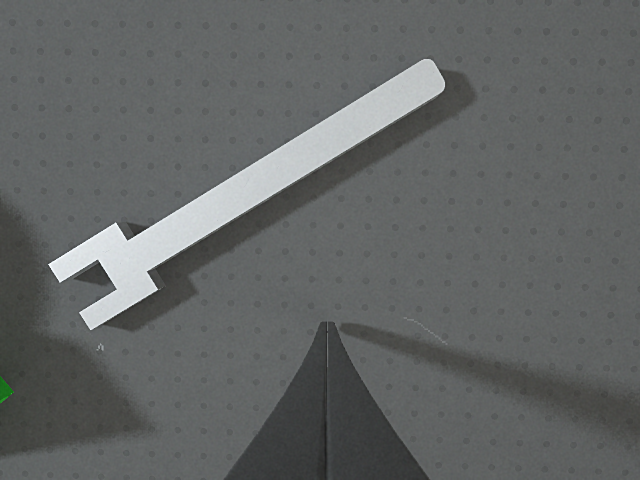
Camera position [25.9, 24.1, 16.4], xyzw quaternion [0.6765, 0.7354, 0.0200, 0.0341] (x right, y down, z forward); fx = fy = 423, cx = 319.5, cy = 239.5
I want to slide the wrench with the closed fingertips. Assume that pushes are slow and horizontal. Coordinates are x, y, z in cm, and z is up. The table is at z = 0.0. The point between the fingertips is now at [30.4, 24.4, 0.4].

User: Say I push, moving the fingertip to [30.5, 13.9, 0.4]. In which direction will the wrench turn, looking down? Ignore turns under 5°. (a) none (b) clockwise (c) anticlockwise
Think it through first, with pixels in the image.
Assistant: The push goes from [327, 325] to [60, 304].
In the image, it goes mostly left.
The center of mass is at [234, 198].
The push's line passes below the center of mass.
Pushing left, below the center of mass, turns it clockwise.
Answer: b

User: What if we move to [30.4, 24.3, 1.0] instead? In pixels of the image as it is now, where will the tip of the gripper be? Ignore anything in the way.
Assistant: [325, 330]

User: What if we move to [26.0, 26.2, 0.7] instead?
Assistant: [386, 216]

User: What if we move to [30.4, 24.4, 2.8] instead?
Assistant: [327, 345]
